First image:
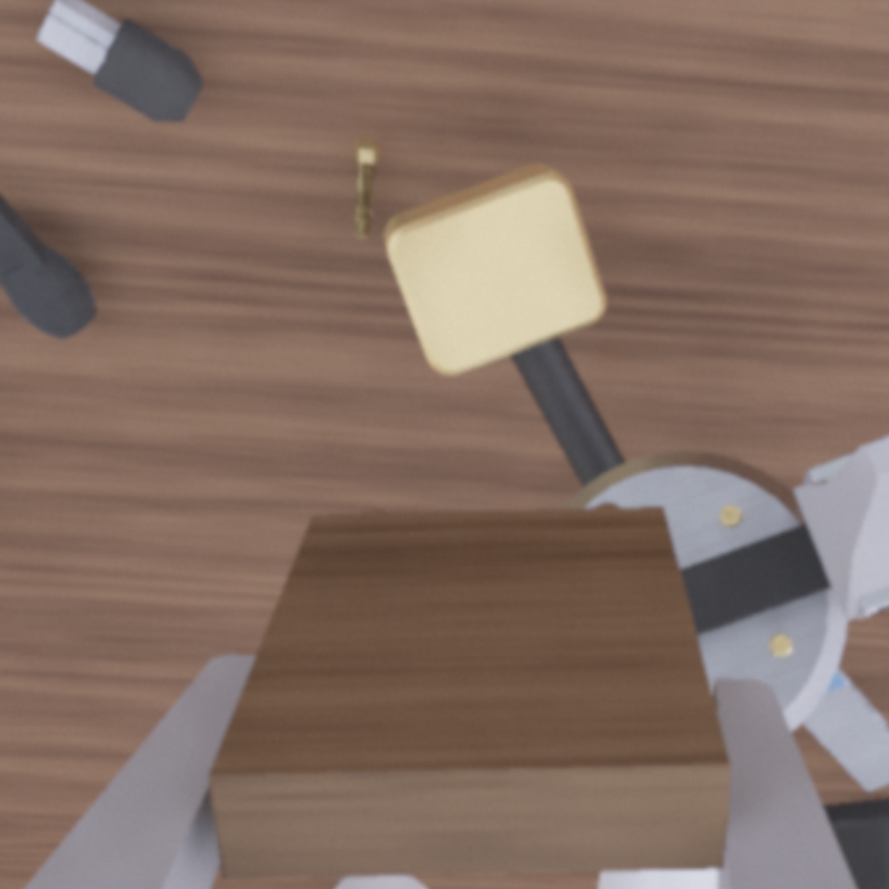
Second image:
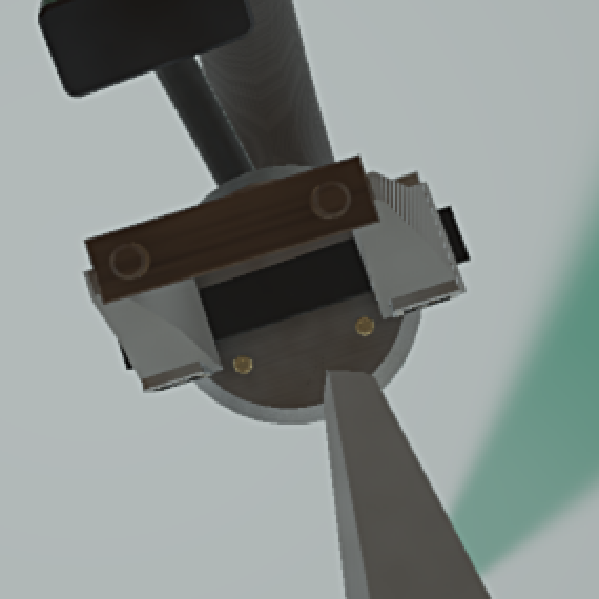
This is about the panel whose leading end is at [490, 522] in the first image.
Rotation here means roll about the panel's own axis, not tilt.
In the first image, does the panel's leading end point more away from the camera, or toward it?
away

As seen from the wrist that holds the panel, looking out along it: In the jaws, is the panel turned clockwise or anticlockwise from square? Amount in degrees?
2° anticlockwise
